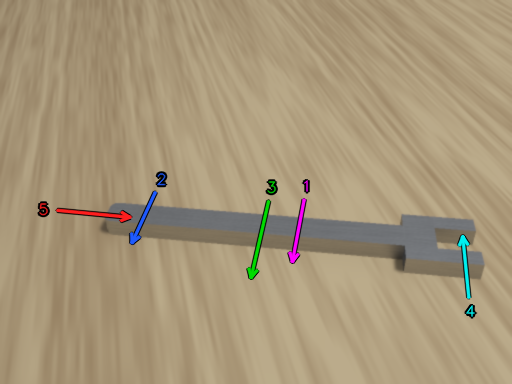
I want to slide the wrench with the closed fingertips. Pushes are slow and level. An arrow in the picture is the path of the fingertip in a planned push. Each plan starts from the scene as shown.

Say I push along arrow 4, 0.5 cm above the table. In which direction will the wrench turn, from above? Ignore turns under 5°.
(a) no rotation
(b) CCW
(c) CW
b

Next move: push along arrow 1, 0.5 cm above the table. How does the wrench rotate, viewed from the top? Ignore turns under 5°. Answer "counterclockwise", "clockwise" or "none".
counterclockwise
